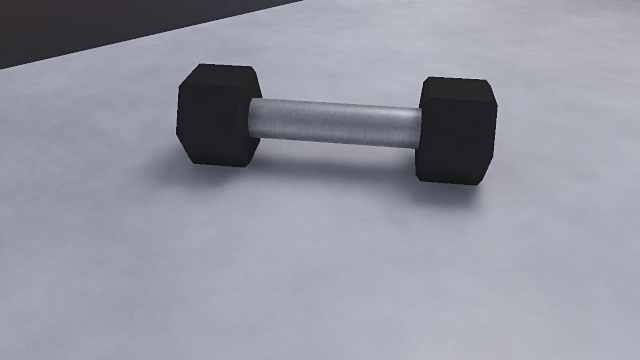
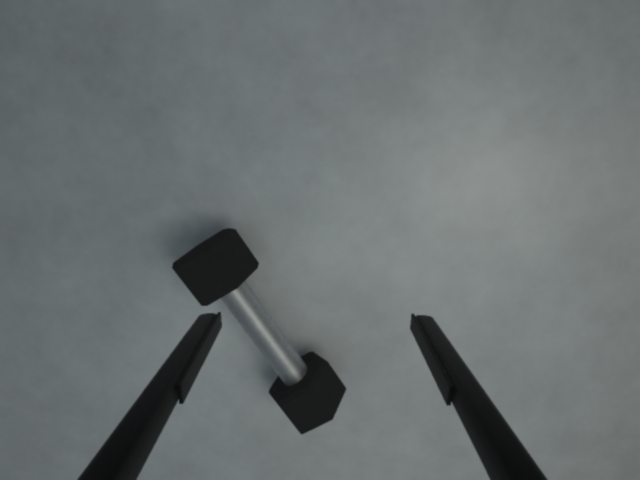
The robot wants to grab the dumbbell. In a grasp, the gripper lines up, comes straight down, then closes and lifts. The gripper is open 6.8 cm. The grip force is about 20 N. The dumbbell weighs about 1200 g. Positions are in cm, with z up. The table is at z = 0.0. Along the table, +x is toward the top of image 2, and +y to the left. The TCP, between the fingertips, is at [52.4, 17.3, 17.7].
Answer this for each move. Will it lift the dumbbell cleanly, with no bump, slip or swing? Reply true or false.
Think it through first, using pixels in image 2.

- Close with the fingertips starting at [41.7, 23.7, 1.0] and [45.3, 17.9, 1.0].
Open fingertips: [246, 334] and [309, 297]
Their height above the table: 1.0 cm
Way in: clear.
The fingers overlap it by 2.9 cm from their tips.
Width at the pads: 2.3 cm
Once gripped, the pads press on it head-on.
Weight: about 1200 g
Center of mass: [264, 331], 0.1 cm horizontally from the middle of where it's gripped
The pads can hold that.
Answer: true
